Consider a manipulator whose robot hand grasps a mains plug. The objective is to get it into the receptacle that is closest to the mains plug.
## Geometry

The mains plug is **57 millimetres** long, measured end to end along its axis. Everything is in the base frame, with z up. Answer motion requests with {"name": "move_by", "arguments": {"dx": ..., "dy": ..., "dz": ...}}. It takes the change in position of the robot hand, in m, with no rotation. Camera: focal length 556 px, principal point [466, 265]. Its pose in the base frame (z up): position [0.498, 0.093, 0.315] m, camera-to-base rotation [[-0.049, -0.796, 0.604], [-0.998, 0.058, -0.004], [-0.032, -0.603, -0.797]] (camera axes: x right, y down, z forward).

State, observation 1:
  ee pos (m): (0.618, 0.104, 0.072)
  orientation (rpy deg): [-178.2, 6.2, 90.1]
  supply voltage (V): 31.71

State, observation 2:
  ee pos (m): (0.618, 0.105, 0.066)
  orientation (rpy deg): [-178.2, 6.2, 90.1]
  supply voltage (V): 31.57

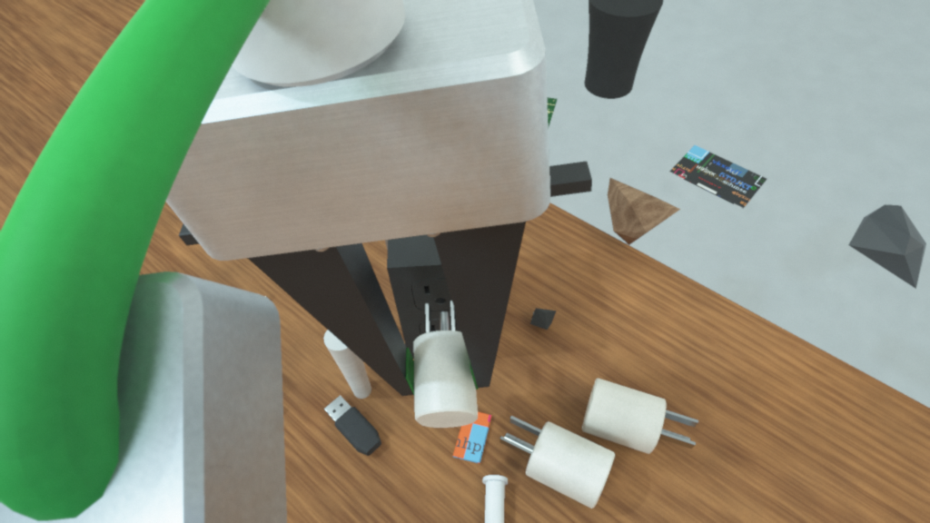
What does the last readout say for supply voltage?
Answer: 31.57 V
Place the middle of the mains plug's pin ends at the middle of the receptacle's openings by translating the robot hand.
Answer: {"name": "move_by", "arguments": {"dx": 0.008, "dy": 0.001, "dz": 0.000}}
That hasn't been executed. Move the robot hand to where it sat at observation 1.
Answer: {"name": "move_by", "arguments": {"dx": 0.000, "dy": -0.001, "dz": 0.006}}
